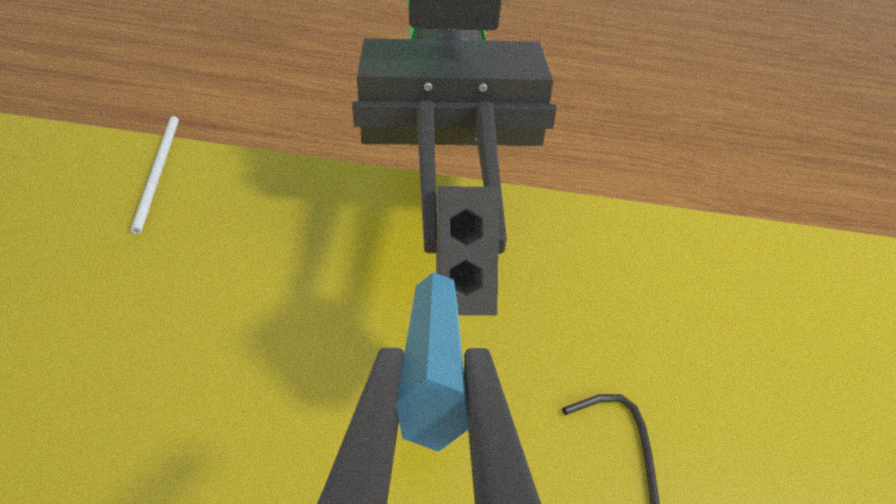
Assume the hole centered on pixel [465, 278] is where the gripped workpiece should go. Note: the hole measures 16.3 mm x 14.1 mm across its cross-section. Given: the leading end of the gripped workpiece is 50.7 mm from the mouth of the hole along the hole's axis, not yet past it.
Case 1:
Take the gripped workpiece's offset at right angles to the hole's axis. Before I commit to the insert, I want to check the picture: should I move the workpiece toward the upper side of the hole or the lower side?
Move it toward the lower side in the picture.

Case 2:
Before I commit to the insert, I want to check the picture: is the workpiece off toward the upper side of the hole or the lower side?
It's off toward the upper side in the picture.

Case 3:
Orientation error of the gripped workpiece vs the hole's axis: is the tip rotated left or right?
Right

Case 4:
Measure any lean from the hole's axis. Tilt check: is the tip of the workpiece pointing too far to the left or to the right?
right

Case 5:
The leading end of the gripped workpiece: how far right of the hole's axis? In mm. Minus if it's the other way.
-14.4

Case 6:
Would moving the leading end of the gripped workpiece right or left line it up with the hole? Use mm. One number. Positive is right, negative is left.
14.4

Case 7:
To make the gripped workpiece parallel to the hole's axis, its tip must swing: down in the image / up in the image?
Down

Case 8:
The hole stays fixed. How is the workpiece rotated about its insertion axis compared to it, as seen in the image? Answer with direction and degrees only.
counterclockwise 8.9 degrees

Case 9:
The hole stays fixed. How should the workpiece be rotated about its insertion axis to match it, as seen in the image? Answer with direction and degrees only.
clockwise 8.9 degrees

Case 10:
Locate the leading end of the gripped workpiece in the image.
x=436, y=293

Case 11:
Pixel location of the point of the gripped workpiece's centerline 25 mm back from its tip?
x=435, y=312

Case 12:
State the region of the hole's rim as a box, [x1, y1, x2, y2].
[449, 261, 481, 295]

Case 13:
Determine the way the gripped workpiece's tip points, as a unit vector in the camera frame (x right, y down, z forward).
[-0.01, -0.18, 0.98]

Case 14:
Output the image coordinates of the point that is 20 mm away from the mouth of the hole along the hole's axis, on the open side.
x=469, y=285

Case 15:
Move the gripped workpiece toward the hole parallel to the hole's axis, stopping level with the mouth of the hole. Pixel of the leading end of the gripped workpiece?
x=433, y=275

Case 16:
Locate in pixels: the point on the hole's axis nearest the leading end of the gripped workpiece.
x=475, y=297
